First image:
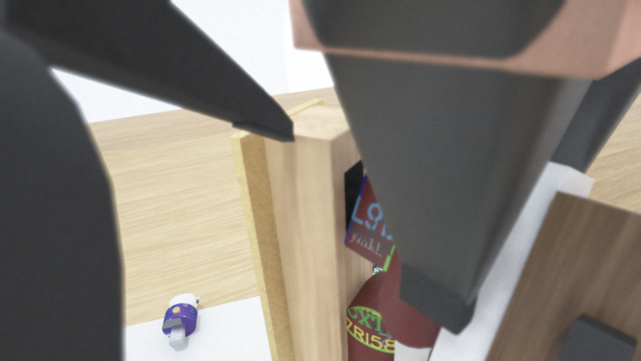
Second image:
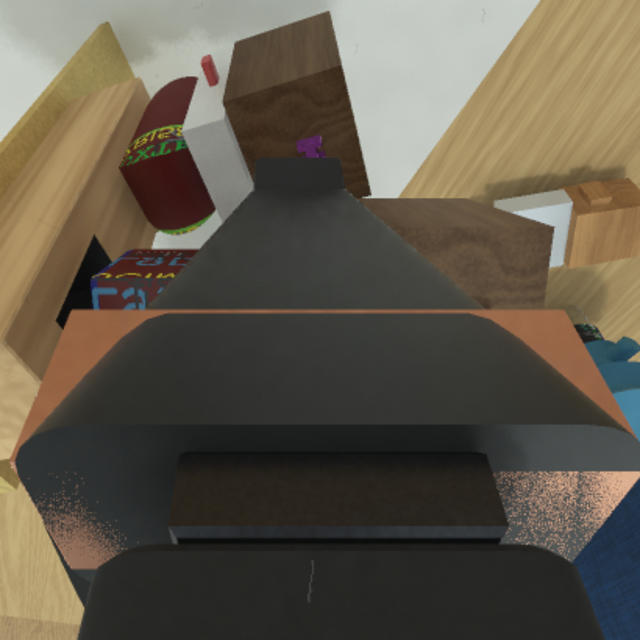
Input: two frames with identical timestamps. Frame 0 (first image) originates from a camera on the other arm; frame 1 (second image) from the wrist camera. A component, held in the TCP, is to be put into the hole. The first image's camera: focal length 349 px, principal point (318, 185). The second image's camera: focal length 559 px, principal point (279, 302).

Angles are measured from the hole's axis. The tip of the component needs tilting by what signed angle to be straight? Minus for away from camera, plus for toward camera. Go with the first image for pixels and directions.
+14°

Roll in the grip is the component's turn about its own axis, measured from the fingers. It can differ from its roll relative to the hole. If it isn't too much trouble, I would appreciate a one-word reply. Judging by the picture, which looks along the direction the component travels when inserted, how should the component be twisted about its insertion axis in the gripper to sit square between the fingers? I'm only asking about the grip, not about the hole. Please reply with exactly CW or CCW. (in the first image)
CCW

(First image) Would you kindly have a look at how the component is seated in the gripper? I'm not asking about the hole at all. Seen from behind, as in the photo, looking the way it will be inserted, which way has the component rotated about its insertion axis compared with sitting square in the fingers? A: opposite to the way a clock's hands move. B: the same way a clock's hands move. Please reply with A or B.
B

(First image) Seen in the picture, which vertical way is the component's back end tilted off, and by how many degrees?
Down, 10°

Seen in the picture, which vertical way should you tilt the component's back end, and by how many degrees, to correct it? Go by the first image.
Up, 10°

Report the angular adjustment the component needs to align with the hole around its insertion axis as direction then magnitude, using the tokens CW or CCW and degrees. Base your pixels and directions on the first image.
CCW 25
